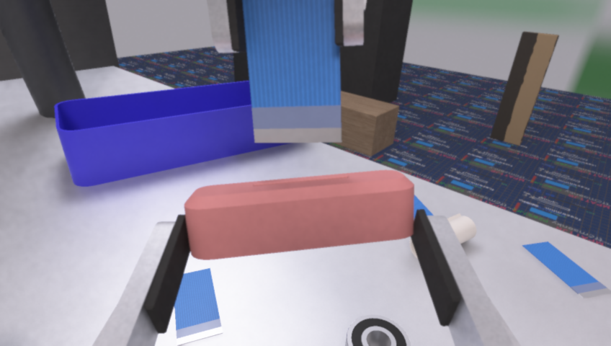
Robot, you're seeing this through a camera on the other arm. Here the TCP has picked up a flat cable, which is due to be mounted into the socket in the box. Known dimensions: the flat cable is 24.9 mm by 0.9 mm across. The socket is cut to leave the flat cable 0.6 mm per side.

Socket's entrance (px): (301,180)
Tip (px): (297,142)
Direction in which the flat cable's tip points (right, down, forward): [0.05, 0.96, 0.28]
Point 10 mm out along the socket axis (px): (299,144)
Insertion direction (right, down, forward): [0.06, 0.97, 0.22]
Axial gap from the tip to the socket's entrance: 10.0 mm
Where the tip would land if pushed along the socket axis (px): (299,176)

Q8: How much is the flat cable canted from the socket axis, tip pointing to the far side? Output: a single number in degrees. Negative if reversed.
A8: +4

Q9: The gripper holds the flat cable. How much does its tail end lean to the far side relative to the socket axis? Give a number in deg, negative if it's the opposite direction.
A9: -4

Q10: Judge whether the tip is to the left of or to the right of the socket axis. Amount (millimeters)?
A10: 0.5 mm left

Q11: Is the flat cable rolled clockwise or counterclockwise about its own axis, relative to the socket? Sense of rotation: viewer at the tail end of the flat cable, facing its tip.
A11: Clockwise

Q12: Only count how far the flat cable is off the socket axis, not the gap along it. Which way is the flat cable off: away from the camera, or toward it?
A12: away

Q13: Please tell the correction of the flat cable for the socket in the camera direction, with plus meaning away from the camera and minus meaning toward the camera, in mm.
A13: -4.6 mm

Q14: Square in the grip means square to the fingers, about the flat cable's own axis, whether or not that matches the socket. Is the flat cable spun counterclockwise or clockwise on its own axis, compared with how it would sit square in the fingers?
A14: Clockwise

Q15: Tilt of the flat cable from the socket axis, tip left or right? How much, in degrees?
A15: 1° left
